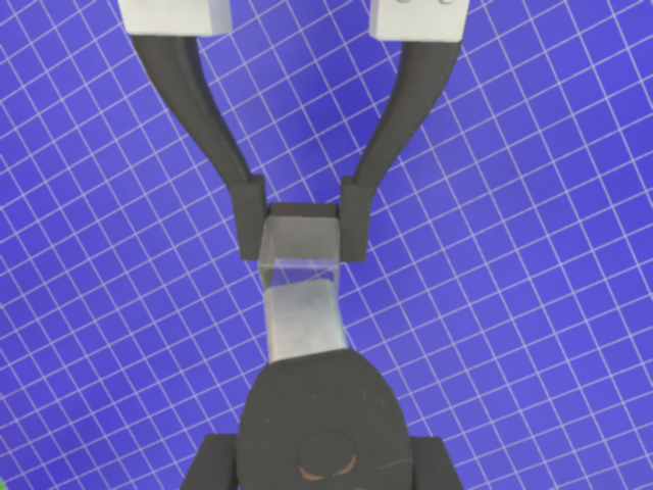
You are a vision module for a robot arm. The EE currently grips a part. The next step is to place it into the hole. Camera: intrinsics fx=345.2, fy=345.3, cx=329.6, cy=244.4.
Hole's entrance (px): [300, 287]
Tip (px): [299, 299]
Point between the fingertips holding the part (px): [323, 449]
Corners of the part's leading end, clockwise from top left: [263, 287], [331, 277], [330, 309], [271, 319]
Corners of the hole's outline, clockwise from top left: [262, 268], [334, 269], [333, 304], [270, 303]
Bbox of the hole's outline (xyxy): [262, 268, 334, 304]
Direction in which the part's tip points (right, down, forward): [-0.19, -0.77, 0.60]
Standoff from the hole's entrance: 3.6 mm
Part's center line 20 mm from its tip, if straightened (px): [294, 373]
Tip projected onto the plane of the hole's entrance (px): [300, 288]

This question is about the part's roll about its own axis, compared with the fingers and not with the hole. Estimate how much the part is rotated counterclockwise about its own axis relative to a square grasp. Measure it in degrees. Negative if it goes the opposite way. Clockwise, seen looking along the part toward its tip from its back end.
0

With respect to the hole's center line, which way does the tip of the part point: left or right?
Left

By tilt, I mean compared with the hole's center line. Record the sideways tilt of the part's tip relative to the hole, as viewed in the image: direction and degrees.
Left, 12°

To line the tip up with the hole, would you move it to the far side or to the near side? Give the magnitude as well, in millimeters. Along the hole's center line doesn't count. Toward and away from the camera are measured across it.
0.0 mm
